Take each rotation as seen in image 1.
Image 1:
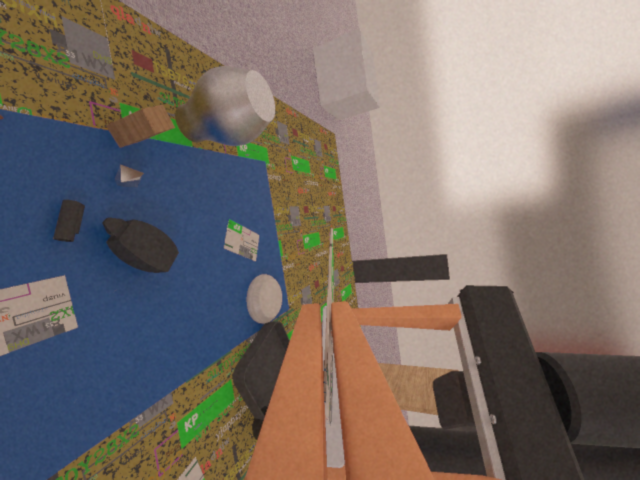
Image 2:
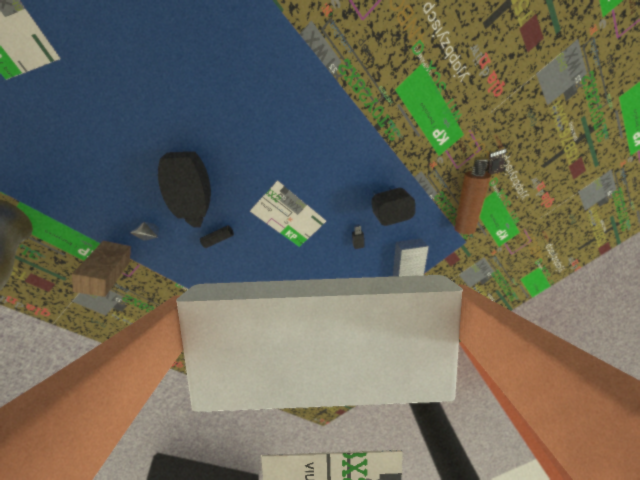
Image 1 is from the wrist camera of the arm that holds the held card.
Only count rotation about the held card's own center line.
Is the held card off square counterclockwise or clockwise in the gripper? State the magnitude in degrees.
Clockwise, 6 degrees

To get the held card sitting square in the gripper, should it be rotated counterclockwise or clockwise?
Counterclockwise
